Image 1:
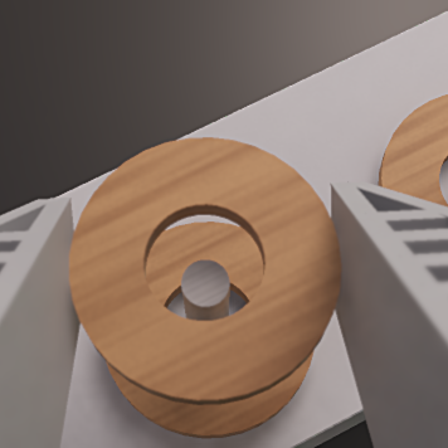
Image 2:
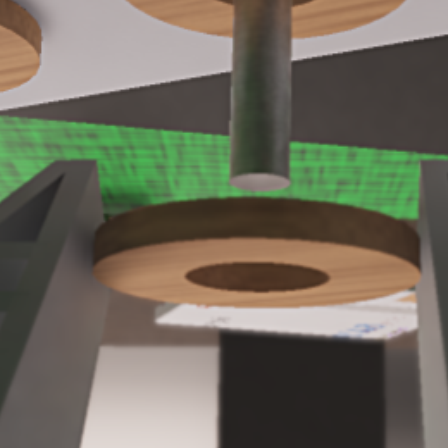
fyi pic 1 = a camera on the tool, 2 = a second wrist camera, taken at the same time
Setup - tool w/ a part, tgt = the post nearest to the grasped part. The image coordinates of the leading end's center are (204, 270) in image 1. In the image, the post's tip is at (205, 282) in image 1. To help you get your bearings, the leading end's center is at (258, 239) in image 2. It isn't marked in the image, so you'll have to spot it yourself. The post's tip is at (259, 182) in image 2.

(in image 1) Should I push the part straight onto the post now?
Yes. It's lined up and straight, so push it straight on.
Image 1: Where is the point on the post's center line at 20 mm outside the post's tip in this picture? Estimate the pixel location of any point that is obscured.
(202, 235)
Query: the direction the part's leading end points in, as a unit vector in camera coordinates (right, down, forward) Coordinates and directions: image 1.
[0.05, 0.40, 0.92]
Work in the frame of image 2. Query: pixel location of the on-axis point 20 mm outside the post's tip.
(256, 369)
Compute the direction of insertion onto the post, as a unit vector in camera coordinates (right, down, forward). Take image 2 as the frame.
[0.00, -0.96, 0.29]
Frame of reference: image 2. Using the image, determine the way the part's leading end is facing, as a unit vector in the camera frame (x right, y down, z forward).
[0.00, -0.96, 0.29]
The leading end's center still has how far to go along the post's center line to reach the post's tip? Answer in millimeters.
6 mm
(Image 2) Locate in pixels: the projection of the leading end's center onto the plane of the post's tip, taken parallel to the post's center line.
(259, 182)
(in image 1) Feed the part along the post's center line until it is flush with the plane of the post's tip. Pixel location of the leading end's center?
(205, 283)
